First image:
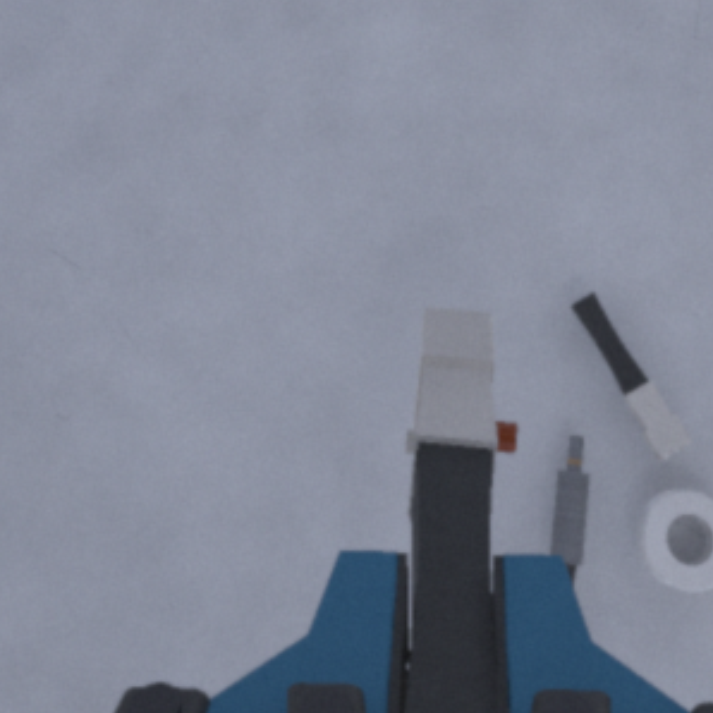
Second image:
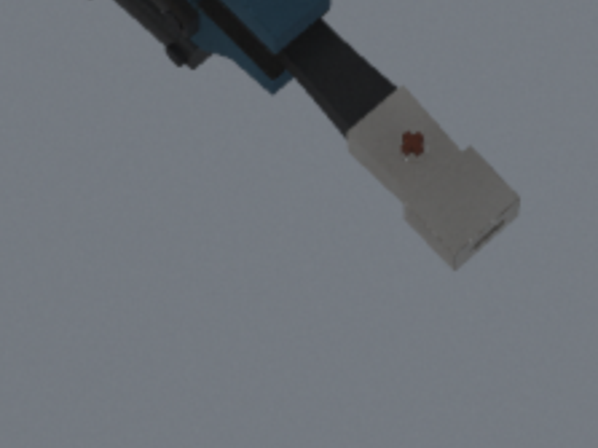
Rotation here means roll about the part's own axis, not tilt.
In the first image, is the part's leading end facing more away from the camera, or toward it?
Away
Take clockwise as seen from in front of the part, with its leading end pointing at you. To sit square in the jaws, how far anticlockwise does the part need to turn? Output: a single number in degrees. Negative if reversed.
-5
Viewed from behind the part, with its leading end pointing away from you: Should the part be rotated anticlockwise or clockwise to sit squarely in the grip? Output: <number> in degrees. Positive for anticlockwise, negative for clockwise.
5
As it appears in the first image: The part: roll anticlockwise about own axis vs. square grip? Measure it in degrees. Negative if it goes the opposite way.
-5
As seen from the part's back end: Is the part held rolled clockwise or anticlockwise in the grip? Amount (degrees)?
5° clockwise
